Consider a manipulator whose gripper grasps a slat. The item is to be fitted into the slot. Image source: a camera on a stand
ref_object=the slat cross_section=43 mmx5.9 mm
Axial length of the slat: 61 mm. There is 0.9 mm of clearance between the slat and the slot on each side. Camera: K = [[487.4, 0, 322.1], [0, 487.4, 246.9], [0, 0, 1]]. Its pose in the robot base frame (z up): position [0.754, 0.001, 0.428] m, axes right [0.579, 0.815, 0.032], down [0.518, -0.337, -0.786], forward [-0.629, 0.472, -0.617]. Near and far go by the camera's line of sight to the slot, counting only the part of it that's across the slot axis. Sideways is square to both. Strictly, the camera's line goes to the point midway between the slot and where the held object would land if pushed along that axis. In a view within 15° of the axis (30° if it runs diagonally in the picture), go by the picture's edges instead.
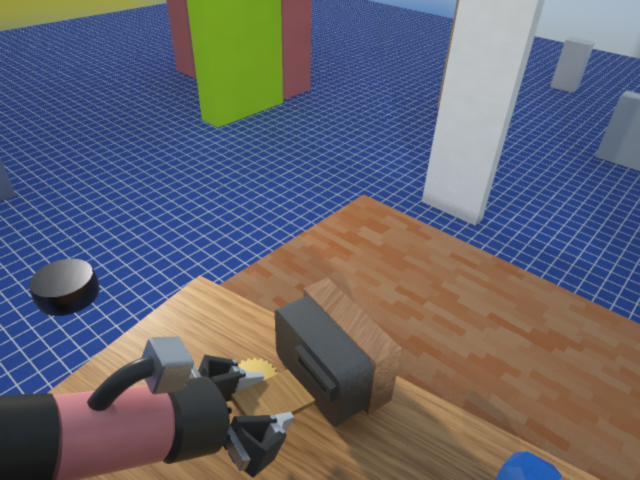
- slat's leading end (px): x=300, y=386
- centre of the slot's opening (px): x=311, y=374
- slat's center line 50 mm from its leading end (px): x=254, y=408
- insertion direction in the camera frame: [0.81, -0.34, 0.47]
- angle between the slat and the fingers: 19 deg
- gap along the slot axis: 11.9 mm
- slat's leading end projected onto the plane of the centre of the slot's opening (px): x=311, y=380
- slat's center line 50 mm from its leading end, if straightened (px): x=253, y=413
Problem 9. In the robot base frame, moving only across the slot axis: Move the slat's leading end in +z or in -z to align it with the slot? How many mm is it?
+z, 8.6 mm
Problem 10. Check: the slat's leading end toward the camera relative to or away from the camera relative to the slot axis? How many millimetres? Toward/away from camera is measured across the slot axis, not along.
Can't tell exactly from this view: probably between 5.0 mm away and 17.0 mm away. I'd look again from closer, or from another side.
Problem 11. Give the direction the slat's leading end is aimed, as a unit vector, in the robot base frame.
[-0.03, 0.98, -0.17]
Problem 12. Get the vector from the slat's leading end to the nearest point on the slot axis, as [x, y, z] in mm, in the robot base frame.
[0.0, 0.0, 8.6]
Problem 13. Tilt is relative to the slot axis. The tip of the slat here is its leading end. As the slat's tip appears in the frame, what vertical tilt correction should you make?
Tip tilted up
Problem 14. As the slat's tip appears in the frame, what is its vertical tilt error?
Tip tilted down
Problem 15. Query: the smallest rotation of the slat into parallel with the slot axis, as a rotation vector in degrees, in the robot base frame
[10, 0, -2]
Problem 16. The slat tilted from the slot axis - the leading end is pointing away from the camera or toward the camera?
away
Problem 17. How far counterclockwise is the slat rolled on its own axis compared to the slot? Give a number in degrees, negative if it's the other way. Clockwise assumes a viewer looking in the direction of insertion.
2
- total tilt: 10 deg
